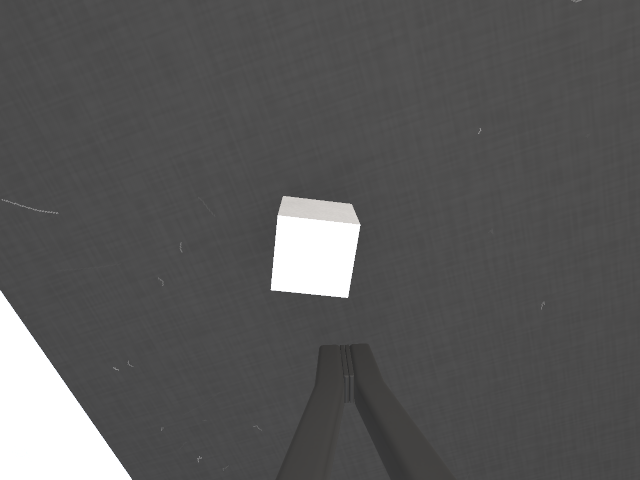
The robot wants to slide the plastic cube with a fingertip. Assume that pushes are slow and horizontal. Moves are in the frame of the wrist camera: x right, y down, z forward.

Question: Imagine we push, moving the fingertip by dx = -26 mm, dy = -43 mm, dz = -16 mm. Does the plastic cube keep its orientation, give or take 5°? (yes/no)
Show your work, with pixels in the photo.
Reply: The push goes from (344, 357) to (269, 242).
In the photo, it goes mostly up.
The center of mass is at (313, 244).
The push's line passes left of the center of mass.
Pushing up, left of the center of mass, turns it clockwise.
Answer: no
